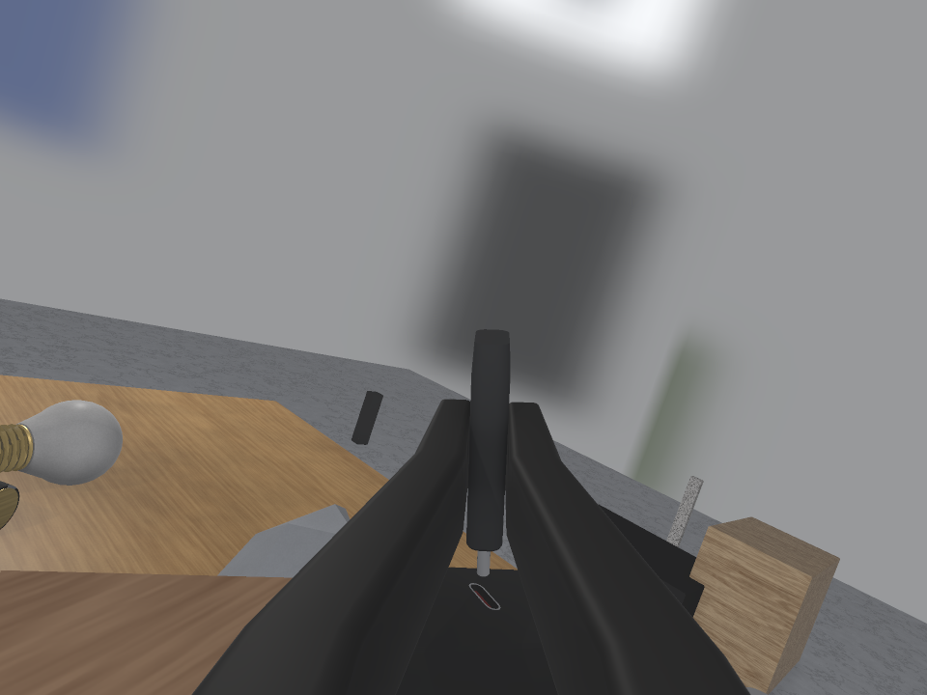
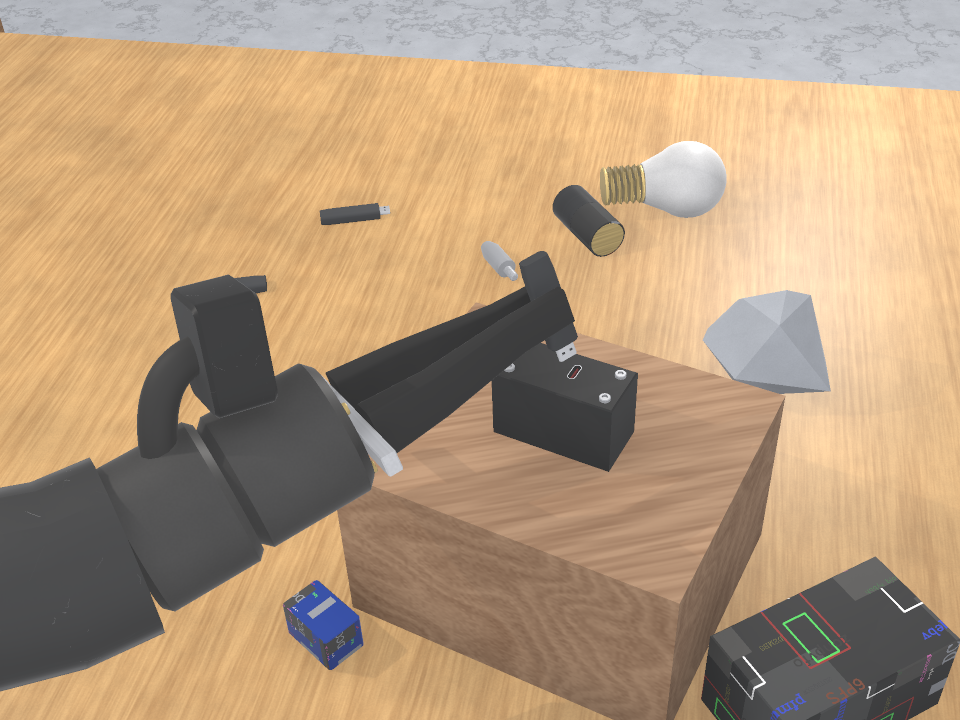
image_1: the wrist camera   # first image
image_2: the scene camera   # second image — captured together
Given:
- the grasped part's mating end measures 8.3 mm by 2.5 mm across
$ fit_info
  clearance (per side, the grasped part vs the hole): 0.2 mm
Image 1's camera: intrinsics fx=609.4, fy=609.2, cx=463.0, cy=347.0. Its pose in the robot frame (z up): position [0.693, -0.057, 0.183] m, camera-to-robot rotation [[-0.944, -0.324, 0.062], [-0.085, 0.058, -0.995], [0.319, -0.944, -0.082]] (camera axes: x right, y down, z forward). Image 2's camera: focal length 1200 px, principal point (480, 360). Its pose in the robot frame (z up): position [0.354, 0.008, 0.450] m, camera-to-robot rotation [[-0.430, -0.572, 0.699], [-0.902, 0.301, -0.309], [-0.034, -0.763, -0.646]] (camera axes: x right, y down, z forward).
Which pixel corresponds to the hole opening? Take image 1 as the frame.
(484, 596)

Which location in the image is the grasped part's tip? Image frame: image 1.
(483, 564)

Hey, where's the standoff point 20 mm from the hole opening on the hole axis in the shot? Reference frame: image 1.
(516, 506)

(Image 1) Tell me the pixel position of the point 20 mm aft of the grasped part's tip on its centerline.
(486, 473)

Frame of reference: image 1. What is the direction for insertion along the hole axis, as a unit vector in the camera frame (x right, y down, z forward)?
[-0.32, 0.94, 0.08]

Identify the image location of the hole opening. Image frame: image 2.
(574, 371)

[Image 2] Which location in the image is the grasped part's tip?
(568, 357)

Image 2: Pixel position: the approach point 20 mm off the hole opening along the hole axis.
(575, 334)

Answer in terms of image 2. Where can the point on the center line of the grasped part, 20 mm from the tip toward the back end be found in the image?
(553, 316)

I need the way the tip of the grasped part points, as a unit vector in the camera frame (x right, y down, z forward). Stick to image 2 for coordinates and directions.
[0.33, 0.82, 0.48]

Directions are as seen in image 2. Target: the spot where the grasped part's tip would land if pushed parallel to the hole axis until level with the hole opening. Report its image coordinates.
(567, 369)

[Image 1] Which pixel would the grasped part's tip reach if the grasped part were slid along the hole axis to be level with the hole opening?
(472, 596)

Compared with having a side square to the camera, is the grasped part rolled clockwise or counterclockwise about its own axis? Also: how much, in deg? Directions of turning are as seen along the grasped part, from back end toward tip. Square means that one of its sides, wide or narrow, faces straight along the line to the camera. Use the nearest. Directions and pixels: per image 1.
0°

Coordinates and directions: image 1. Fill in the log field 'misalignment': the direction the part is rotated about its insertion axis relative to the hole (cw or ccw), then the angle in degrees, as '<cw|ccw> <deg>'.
cw 32

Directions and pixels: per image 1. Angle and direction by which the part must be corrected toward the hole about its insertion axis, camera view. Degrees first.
32° counterclockwise

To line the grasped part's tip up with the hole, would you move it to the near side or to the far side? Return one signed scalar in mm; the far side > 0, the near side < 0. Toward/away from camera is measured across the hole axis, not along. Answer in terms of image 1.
2

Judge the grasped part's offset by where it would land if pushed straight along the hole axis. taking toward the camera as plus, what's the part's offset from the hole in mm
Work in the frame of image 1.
+2 mm

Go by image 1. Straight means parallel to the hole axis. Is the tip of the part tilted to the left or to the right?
The tip is tilted to the right.

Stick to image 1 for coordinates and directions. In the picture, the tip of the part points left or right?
right

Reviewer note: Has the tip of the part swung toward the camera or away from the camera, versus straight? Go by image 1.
The tip has swung 13° away from the camera.

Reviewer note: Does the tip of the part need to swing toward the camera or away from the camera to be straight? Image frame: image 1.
The tip needs to swing 13° toward the camera.

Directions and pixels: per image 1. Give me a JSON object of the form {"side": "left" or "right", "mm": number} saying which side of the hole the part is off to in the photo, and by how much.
{"side": "left", "mm": 2}

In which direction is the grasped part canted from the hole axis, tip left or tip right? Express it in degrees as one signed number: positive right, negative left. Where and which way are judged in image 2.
18

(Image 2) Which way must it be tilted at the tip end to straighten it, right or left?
left
